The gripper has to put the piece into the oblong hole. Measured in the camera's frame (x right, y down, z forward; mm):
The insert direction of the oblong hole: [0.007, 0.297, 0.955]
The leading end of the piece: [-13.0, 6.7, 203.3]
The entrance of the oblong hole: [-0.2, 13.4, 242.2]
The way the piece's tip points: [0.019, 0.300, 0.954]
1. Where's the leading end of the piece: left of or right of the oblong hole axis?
left

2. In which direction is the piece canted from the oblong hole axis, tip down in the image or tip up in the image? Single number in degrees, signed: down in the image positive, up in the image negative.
0

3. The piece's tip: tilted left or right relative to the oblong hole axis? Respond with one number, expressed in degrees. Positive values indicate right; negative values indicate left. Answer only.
1

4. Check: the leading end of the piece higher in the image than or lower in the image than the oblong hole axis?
lower
